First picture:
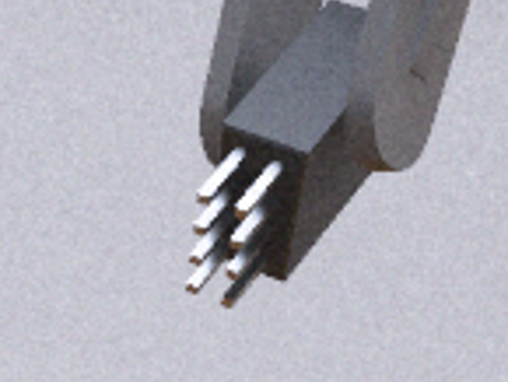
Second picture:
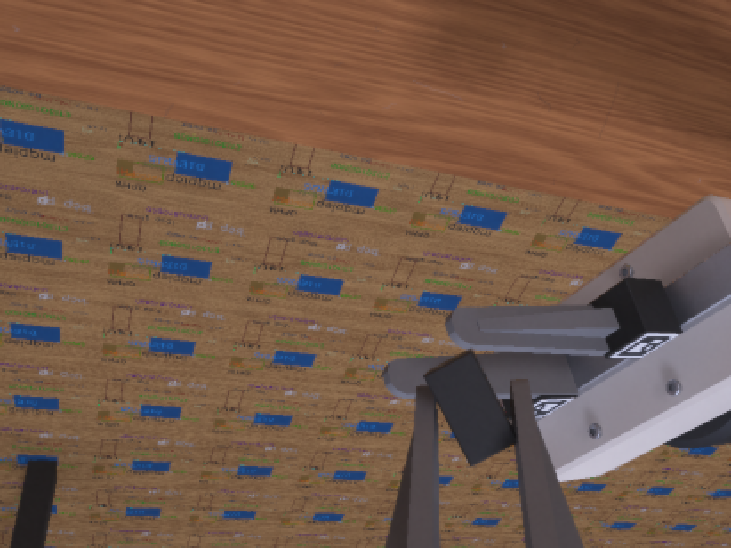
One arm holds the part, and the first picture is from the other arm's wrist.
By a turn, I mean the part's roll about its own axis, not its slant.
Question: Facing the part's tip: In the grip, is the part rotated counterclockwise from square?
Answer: no
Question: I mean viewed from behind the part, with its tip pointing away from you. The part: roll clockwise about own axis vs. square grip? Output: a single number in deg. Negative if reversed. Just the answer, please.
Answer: -24.0
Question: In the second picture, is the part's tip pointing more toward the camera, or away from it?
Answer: away
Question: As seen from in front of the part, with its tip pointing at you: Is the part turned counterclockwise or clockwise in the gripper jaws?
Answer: clockwise
